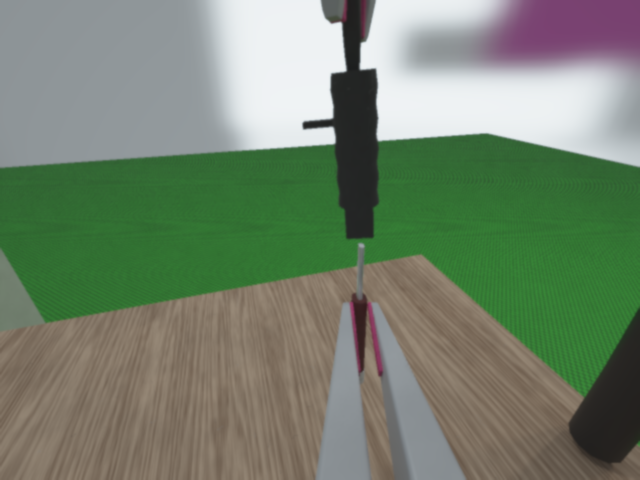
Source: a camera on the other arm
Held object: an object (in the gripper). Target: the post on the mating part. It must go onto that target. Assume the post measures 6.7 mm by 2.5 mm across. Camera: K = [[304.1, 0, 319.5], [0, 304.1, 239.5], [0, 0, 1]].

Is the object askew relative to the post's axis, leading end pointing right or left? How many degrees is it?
4 deg right
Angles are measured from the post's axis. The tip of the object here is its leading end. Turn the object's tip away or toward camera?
toward
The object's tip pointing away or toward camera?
away
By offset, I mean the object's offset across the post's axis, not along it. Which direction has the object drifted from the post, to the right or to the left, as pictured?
It has drifted to the left.
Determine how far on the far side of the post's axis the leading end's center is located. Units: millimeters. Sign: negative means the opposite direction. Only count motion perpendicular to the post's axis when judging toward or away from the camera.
-36
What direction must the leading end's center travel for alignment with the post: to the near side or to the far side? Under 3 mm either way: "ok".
Far side
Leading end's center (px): [359, 230]
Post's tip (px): [361, 245]
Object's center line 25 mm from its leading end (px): [356, 161]
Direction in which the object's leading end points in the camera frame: [0.10, 0.88, 0.47]
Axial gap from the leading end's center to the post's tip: 17 mm
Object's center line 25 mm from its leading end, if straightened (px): [362, 159]
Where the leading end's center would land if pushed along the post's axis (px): [358, 272]
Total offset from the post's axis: 36 mm
